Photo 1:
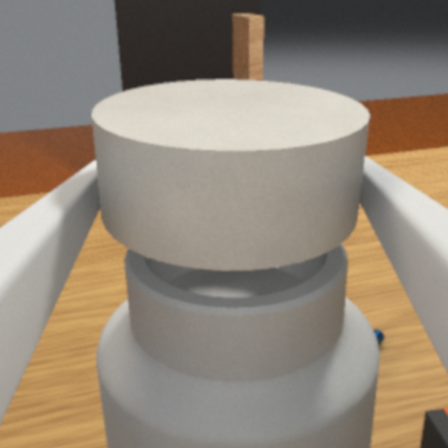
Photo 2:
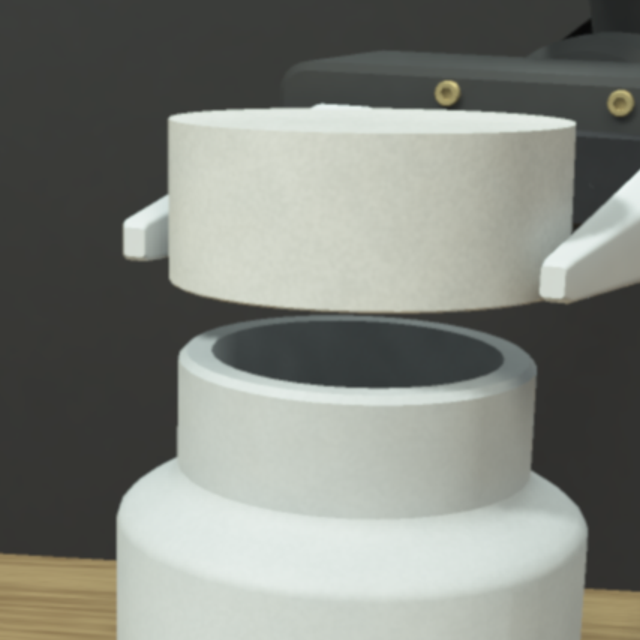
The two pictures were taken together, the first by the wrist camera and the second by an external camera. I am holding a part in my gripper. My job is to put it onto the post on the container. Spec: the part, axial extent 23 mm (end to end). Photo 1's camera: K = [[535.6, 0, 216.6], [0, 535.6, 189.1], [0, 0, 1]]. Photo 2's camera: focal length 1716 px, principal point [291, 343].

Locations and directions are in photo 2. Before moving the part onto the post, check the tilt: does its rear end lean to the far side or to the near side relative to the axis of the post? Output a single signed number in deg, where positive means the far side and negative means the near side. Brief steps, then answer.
Leading end at [368, 279]
20 mm back along its center line: [371, 140]
If it were straight, that would be at [373, 141]
The difference has a component of 0.6 px to the far side
At about 0.77 px/mm, that's 0.6 / 0.77 = 0.8 mm
Its rear end leans asin(0.8 / 20) = 2° that way, so its leading end points to the near side
Final answer: 2
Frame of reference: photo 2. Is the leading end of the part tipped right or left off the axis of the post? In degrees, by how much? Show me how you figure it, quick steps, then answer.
Leading end at [368, 279]
20 mm back along its center line: [371, 140]
If it were straight, that would be at [373, 141]
The difference has a component of 2.4 px left
At about 7.04 px/mm, that's 2.4 / 7.04 = 0.3 mm
Its rear end leans asin(0.3 / 20) = 1° that way, so its leading end points right
Final answer: 1° right
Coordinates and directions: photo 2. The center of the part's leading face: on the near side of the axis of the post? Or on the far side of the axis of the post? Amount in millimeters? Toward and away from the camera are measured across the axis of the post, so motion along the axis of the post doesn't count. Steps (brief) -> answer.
Photo 2: leading end at [368, 279], post at [357, 351]
Photo 1: leading end at [228, 205], post at [235, 247]
Let g be the gap along the axis, d the offset away from photo 2's camera, and s the offset to the right in photo 2
s ≈ 1.2 mm
In photo 2 it looks 10.5 mm out along the axis: 0.97 g + 0.23 d = 10.5
In photo 1 it looks 9.7 mm out along the axis: 0.89 g - 0.43 d - 0.15 s = 9.7
Solving: g = 10.9 mm, d = -0.4 mm
Final answer: 0.4 mm to the near side
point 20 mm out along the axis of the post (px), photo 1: [233, 167]
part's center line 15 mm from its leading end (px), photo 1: [229, 142]
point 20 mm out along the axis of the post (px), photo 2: [362, 216]
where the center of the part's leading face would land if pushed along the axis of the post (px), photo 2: [365, 352]
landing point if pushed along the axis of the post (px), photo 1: [229, 247]
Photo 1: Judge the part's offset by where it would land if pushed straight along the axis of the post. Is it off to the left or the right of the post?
left
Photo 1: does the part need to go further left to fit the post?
no
